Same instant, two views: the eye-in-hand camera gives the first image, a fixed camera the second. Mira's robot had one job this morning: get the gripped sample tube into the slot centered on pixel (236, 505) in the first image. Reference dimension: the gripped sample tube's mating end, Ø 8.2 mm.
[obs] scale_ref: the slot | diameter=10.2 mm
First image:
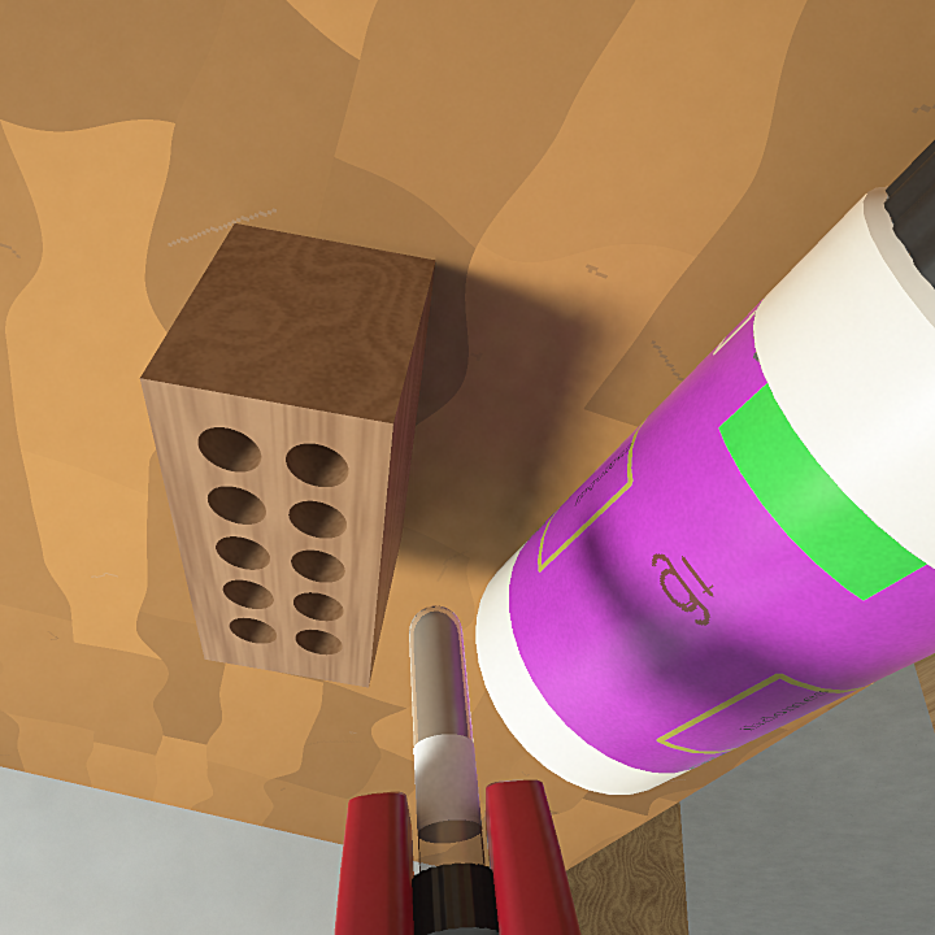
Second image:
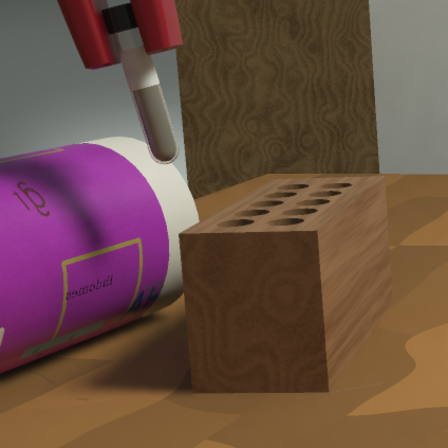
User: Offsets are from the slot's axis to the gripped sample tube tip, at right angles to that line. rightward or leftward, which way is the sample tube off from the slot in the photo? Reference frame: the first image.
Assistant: rightward
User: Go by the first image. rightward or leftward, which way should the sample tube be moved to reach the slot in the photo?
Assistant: leftward
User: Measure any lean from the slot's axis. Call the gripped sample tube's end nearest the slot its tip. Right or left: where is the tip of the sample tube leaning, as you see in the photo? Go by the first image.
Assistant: left
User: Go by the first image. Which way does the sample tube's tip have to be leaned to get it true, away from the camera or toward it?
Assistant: Toward
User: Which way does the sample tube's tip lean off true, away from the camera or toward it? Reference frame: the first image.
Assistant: Away
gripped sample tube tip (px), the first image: [434, 610]
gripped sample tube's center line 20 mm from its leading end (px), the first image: [442, 731]
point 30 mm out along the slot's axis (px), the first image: [172, 662]
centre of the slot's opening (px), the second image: [299, 211]
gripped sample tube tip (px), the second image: [168, 163]
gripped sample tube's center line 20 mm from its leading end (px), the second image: [147, 95]
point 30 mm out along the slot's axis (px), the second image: [291, 106]
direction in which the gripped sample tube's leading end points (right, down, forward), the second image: [0.25, 0.95, 0.17]
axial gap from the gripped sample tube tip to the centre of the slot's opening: 15.2 mm
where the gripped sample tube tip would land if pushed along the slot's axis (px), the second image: [173, 216]
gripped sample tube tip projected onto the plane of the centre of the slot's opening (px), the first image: [447, 534]
